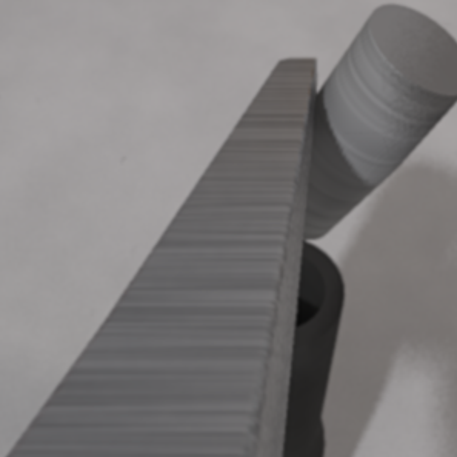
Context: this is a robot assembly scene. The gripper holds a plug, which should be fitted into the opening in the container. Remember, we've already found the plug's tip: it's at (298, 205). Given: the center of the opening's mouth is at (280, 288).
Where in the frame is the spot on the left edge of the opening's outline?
(235, 283)
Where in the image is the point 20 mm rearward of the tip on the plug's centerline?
(369, 115)
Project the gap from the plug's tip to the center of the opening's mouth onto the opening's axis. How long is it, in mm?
28 mm
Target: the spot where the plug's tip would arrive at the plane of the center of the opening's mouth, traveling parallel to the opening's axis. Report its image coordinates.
(280, 330)
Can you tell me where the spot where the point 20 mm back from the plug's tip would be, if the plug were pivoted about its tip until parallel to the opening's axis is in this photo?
(314, 99)
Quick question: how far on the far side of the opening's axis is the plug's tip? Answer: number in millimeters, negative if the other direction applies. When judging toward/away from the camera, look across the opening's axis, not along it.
-8
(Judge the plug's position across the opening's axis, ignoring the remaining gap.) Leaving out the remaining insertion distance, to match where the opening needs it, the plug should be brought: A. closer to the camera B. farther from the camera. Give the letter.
B
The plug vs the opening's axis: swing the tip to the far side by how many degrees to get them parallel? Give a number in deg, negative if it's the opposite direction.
0
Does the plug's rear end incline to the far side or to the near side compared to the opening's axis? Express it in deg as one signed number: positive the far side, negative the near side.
0
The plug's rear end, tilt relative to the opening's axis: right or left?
Right
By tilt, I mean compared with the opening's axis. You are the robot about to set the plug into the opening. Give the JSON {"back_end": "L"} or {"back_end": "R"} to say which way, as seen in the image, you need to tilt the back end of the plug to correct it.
{"back_end": "L"}
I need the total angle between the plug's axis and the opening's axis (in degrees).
22
